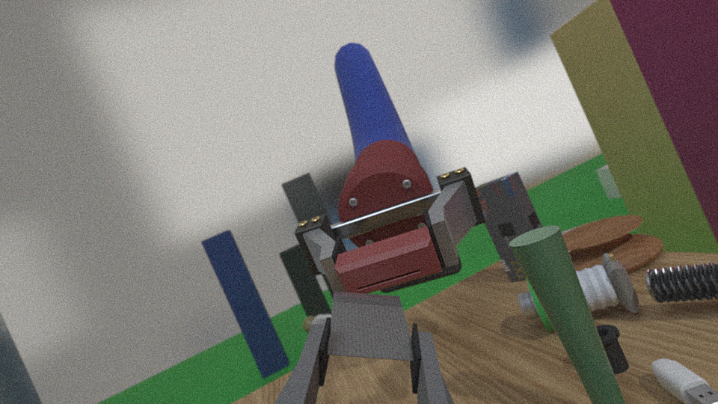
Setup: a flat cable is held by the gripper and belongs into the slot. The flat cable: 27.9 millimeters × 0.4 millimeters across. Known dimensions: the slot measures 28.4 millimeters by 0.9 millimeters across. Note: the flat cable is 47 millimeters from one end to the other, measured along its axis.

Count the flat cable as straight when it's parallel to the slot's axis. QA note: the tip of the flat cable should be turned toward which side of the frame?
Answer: Right

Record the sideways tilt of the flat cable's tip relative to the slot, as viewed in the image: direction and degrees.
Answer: Left, 5°

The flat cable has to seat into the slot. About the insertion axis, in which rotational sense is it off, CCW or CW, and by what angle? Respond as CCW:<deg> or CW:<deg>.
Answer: CW:26

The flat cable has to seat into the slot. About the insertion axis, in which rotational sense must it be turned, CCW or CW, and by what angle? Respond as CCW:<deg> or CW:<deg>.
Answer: CCW:26

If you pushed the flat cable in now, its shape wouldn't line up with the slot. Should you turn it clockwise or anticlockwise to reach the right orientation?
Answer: Turn it anticlockwise.

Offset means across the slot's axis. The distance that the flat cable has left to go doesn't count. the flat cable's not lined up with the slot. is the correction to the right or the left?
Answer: to the right

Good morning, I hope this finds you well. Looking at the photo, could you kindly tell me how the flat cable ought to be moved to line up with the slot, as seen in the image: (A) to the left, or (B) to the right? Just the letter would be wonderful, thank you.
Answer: B

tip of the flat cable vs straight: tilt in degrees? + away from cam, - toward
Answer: +8°

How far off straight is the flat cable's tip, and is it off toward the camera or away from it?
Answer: 8°, away from the camera

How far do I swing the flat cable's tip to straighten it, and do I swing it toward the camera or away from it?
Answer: 8°, toward the camera

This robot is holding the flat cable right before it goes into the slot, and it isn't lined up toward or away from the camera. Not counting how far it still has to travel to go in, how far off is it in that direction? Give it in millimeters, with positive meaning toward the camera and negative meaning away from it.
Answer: -3.9 mm

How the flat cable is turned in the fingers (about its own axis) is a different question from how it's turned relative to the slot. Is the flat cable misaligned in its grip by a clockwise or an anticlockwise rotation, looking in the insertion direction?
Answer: Clockwise
